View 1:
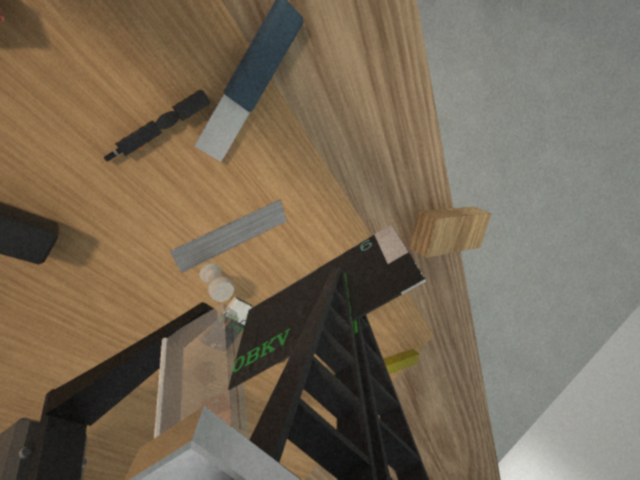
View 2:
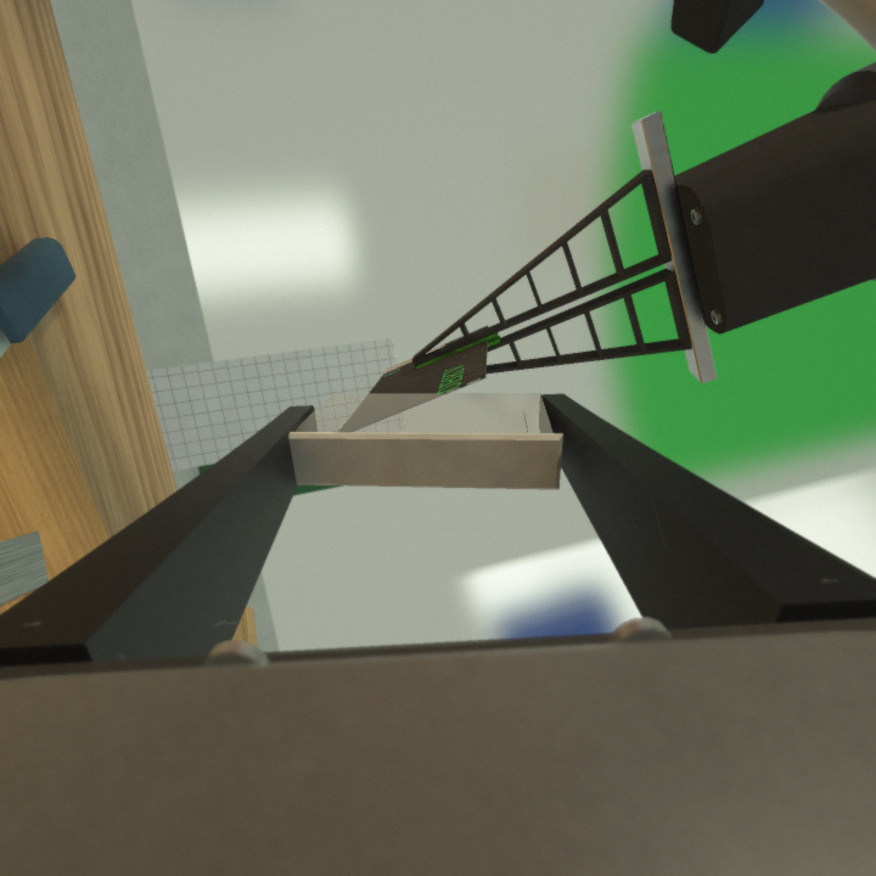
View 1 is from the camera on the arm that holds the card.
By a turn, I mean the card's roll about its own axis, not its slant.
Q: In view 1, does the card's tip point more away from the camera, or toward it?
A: Away

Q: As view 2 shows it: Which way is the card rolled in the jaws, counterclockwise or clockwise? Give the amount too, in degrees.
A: Clockwise, 0.1°
